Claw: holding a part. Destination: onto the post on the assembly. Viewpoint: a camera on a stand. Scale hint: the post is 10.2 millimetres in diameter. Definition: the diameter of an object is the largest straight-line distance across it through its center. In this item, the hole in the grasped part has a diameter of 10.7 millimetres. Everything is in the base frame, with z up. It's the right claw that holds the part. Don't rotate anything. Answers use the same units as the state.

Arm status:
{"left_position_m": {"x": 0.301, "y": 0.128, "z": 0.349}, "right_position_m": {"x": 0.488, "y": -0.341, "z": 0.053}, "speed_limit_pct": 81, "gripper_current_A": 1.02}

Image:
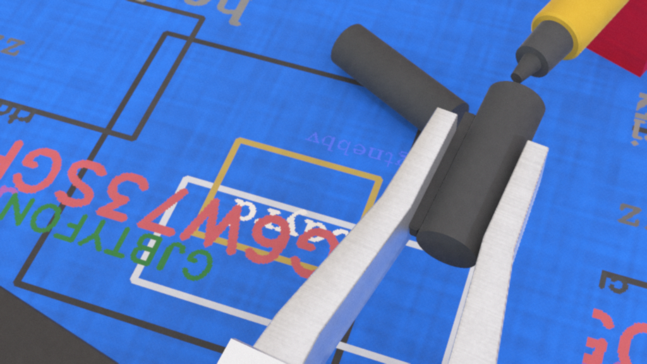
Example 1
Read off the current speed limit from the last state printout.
81%
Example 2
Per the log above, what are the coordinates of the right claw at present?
{"x": 0.488, "y": -0.341, "z": 0.053}
